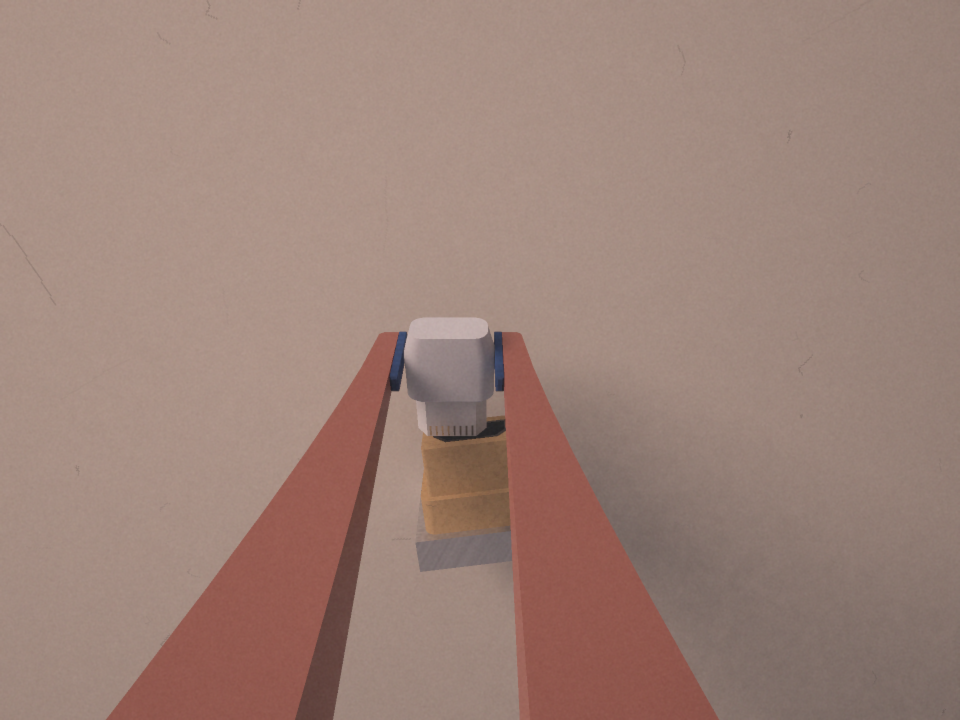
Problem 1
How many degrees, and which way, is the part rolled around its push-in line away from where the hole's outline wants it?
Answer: 4° clockwise.
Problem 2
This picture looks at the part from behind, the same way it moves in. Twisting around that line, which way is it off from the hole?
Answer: Clockwise.
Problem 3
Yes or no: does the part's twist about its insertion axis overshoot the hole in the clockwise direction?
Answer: Yes
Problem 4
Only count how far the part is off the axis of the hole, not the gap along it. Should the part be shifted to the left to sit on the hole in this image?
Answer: No
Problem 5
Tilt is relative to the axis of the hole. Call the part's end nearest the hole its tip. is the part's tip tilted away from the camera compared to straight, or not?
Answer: yes
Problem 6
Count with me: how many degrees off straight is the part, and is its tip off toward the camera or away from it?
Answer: 19 degrees, away from the camera.
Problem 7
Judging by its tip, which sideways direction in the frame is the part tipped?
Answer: Left
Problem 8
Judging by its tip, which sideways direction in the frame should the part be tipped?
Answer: Right
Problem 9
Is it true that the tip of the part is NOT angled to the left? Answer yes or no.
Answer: no
